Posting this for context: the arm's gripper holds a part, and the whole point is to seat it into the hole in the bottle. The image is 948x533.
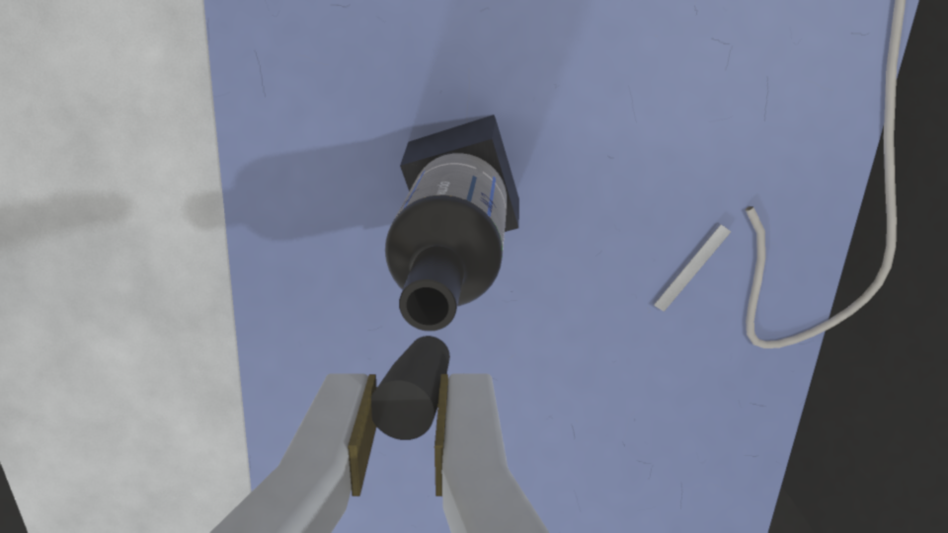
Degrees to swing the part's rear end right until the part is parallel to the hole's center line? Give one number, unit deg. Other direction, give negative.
6
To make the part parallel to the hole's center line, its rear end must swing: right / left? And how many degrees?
right, 6°
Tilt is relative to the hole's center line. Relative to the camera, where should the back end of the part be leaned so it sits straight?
Away from the camera
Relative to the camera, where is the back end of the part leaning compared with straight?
Toward the camera
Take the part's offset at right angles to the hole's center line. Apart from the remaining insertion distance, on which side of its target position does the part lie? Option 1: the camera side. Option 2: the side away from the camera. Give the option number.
1
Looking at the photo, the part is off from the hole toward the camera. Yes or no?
Yes
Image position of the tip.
(429, 355)
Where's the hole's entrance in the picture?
(427, 306)
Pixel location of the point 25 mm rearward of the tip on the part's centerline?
(404, 405)
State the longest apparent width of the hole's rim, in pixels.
43 px
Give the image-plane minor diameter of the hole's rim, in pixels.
37 px
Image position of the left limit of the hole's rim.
(406, 300)
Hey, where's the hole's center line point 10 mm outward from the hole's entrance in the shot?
(423, 321)
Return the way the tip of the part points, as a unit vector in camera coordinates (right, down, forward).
[0.14, -0.28, 0.95]
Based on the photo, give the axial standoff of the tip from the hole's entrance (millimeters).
46 mm
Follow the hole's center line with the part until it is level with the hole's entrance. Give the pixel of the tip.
(449, 275)
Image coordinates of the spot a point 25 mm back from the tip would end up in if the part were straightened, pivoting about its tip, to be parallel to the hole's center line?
(413, 418)
